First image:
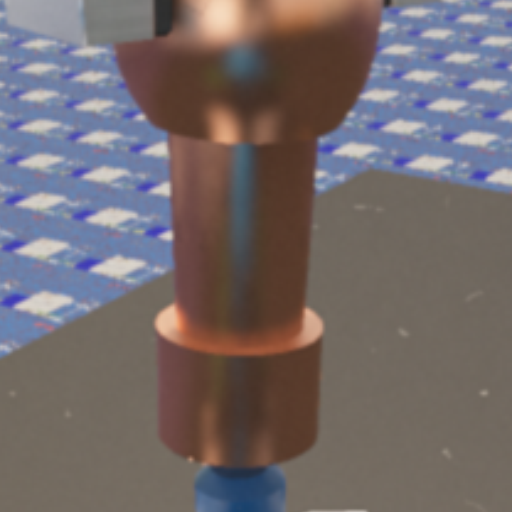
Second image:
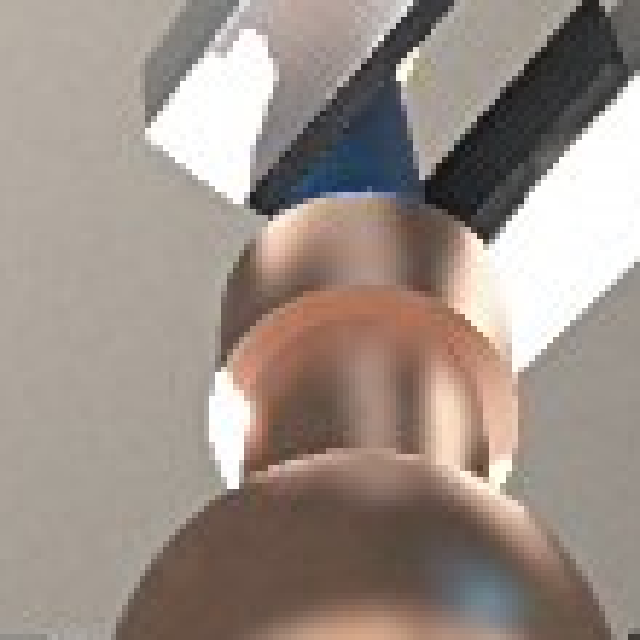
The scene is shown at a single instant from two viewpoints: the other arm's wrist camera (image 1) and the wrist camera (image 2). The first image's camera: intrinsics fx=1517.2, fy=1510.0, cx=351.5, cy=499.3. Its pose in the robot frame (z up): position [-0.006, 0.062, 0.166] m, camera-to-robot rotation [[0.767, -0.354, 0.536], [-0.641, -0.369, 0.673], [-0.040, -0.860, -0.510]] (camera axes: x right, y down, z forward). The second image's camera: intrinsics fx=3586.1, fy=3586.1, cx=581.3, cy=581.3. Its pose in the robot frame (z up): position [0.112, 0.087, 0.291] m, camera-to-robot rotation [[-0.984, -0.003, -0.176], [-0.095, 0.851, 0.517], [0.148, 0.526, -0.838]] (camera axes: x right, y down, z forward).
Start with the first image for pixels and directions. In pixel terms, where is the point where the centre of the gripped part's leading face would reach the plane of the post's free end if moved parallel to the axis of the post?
[239, 465]
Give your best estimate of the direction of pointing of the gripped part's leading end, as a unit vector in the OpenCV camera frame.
[-0.05, 0.88, 0.47]
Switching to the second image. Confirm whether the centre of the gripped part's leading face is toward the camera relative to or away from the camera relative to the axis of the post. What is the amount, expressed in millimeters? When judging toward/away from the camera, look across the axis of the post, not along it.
0 mm
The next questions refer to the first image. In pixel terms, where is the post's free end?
[239, 464]
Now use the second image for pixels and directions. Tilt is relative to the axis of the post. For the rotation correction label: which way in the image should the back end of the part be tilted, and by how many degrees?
Right, 4°
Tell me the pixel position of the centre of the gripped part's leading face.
[366, 322]
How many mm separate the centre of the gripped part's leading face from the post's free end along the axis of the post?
5 mm
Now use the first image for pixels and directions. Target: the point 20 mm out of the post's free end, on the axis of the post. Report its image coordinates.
[233, 315]
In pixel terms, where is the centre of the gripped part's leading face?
[238, 433]
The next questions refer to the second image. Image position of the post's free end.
[359, 295]
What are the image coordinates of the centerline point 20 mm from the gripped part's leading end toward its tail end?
[365, 466]
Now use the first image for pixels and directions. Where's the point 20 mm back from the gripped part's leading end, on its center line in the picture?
[240, 276]
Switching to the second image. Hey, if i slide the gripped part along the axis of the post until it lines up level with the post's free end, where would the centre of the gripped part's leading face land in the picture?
[361, 293]
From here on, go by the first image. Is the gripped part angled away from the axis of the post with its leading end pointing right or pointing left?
Left
